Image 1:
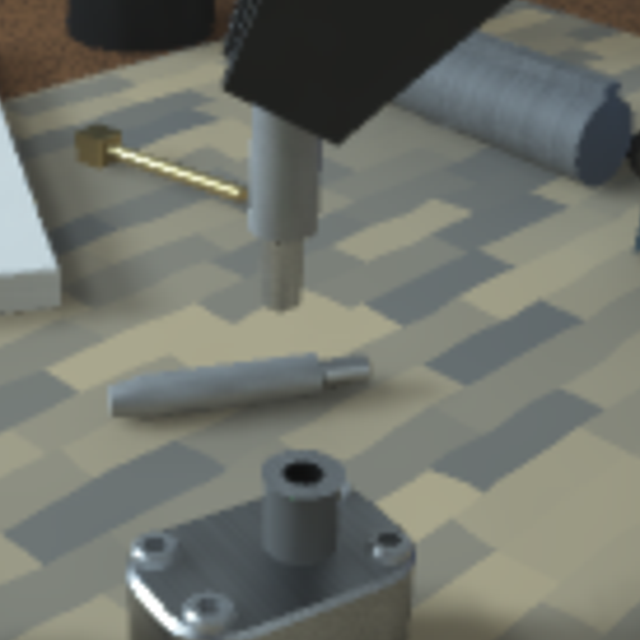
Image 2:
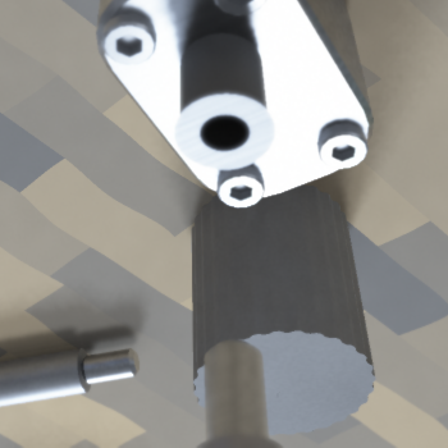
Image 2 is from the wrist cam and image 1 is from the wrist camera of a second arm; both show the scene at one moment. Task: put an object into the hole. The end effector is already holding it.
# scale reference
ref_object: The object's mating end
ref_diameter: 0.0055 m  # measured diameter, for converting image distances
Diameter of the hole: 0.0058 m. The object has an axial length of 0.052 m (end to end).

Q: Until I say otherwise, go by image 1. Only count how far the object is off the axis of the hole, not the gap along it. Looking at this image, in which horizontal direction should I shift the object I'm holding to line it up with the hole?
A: To the right.
